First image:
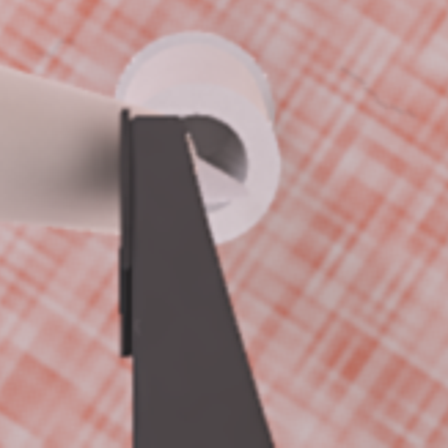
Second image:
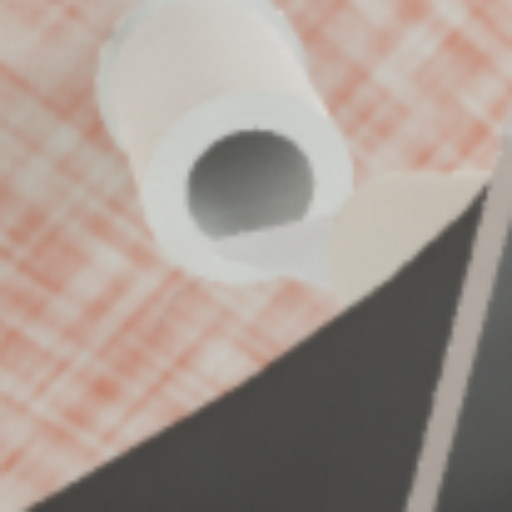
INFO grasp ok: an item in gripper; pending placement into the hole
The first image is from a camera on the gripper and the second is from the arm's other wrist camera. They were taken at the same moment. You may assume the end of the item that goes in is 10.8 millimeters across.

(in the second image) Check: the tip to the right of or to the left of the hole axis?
Left

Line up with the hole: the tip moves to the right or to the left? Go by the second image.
Right

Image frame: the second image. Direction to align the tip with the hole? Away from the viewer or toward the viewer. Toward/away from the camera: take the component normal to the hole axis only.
Toward

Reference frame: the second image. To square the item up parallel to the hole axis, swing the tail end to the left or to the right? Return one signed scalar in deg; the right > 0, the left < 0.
-29

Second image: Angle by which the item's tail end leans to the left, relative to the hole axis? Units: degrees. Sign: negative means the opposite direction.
-29

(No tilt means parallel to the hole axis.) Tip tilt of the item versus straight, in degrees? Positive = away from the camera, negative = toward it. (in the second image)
+15°

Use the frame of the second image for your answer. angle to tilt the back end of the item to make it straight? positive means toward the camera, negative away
-15°

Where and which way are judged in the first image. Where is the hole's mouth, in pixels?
(197, 164)

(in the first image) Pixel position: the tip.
(242, 192)

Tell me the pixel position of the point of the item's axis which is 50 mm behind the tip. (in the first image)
(94, 162)

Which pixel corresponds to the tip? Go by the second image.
(216, 248)

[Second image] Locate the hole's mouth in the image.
(250, 189)

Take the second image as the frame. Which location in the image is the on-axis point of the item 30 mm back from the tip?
(357, 252)

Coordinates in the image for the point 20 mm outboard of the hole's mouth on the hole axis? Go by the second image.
(282, 261)

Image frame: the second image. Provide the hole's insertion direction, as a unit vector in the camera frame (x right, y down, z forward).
[-0.33, -0.41, 0.85]

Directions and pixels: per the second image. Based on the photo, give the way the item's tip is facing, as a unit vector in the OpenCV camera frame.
[-0.66, 0.02, 0.75]

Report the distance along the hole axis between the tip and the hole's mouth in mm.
2.9 mm

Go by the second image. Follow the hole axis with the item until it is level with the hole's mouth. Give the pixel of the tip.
(213, 238)

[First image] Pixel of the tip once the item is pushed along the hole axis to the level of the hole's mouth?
(241, 187)

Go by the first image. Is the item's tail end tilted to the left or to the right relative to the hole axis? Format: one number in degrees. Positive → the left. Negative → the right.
22

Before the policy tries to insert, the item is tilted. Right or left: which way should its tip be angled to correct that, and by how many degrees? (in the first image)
Left, 22 degrees

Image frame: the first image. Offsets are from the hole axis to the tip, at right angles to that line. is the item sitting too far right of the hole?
yes
